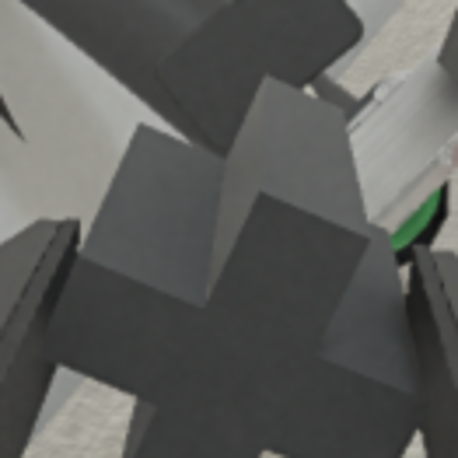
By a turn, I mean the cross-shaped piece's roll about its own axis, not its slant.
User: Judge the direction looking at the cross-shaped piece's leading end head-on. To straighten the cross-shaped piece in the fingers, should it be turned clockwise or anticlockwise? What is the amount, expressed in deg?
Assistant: 20 degrees clockwise
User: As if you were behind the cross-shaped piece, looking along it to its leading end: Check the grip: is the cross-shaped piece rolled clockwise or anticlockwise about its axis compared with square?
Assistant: Clockwise
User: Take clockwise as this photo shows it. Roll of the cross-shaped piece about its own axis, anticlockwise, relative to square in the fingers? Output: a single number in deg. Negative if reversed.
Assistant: -20
